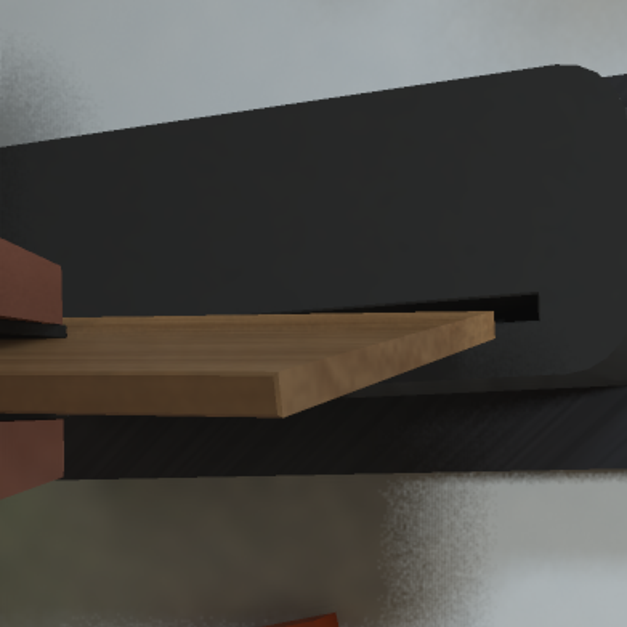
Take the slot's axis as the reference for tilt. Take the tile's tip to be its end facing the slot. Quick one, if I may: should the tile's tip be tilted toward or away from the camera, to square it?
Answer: Toward
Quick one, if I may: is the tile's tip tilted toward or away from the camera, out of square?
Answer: Away
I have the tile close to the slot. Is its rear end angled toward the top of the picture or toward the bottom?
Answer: Bottom
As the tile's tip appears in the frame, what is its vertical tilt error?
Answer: Tip tilted up
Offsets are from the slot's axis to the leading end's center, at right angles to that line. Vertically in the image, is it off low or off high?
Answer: Low
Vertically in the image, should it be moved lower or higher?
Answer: Higher
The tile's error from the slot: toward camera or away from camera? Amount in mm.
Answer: Toward camera, 0.9 mm.
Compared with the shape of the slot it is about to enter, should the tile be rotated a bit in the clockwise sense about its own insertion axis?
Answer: No
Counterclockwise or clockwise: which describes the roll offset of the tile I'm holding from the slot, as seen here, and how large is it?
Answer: Clockwise, 3°.
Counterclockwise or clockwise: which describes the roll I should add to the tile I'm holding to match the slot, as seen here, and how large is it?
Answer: Counterclockwise, 3°.
